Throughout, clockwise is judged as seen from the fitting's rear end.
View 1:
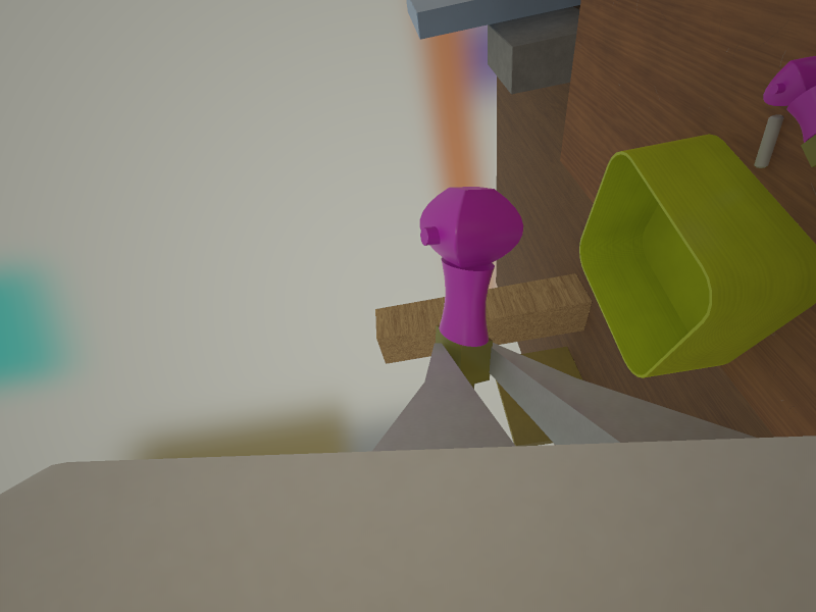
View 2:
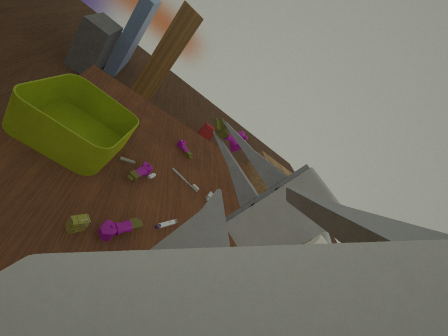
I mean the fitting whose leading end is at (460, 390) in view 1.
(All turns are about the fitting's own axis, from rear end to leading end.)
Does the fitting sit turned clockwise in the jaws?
no
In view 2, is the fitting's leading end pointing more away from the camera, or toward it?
toward
